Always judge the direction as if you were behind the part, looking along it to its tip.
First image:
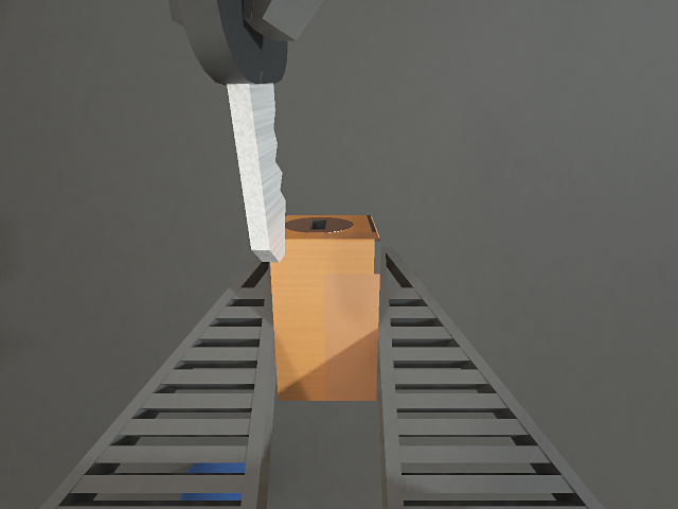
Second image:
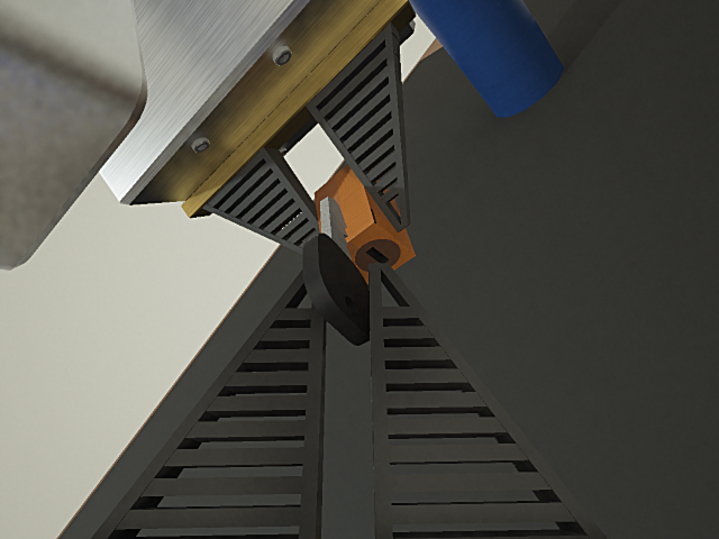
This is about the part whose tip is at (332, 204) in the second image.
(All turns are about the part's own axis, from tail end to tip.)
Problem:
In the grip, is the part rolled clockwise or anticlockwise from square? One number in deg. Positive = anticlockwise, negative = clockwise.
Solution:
31

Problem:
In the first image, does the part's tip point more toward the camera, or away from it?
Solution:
away

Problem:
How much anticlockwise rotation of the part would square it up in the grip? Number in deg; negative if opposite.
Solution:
-31
